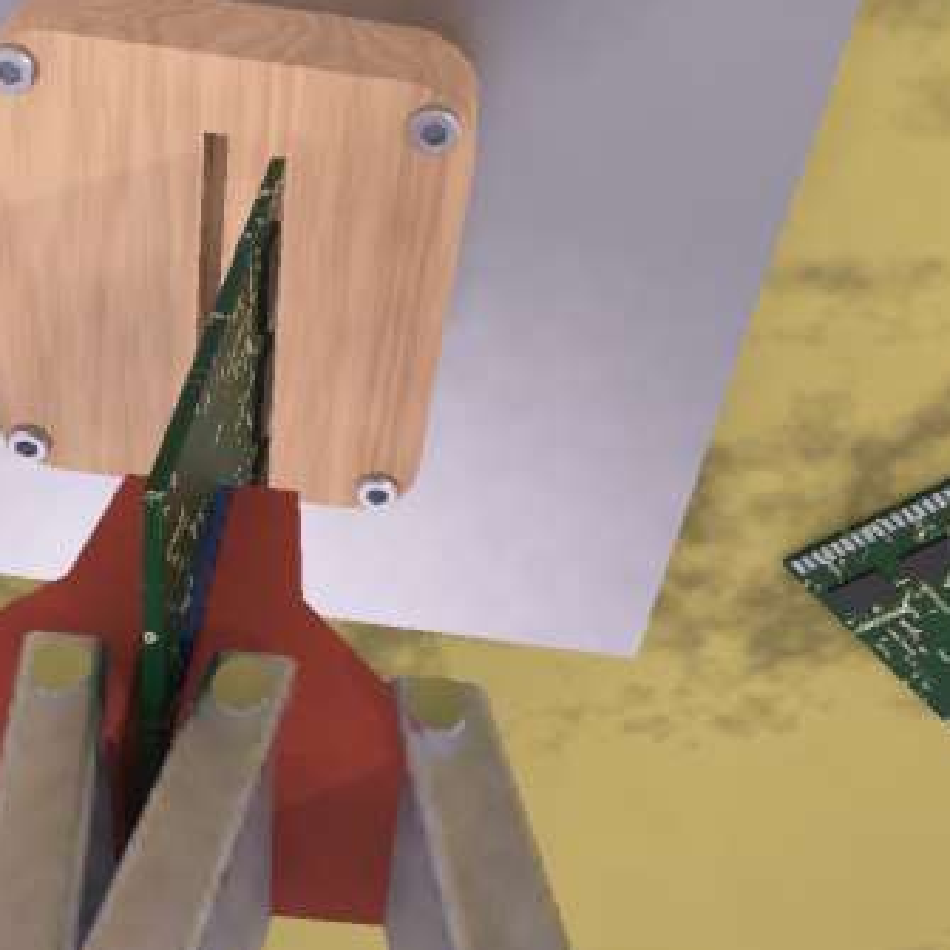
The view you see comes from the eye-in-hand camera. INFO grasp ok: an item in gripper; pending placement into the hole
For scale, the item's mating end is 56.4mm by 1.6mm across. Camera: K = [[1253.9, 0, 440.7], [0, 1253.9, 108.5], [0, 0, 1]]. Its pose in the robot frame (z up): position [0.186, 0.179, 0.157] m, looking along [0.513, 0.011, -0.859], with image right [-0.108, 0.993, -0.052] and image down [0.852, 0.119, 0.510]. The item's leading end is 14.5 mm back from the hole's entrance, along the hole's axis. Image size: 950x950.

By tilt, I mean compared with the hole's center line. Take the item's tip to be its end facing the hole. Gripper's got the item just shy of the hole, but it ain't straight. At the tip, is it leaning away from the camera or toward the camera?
Away

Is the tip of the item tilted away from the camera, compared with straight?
Yes

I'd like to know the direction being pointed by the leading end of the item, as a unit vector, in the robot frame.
[0.16, -0.01, -0.99]

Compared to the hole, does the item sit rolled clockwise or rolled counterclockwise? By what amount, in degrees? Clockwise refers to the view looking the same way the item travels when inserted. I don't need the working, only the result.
counterclockwise, 3°

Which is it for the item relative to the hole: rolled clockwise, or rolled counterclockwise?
counterclockwise

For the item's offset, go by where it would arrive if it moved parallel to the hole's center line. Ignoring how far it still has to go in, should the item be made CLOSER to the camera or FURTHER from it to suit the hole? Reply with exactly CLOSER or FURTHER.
FURTHER

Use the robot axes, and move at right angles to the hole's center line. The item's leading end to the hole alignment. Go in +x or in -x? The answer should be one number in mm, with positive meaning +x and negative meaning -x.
5.5

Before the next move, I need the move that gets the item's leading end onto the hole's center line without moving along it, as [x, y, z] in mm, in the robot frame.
[5.5, -10.7, 0.0]

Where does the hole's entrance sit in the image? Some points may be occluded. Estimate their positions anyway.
(207, 312)

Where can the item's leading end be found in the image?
(269, 365)

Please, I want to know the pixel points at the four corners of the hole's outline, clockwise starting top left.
(204, 132), (228, 135), (209, 464), (189, 461)

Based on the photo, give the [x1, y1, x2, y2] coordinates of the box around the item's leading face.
[254, 162, 285, 543]

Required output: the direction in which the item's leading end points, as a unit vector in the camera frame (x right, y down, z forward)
[0.03, -0.36, 0.93]

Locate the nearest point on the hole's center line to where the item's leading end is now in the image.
(183, 387)

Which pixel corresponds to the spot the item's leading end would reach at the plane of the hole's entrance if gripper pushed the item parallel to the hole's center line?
(287, 290)

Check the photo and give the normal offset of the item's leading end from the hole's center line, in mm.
12.0 mm
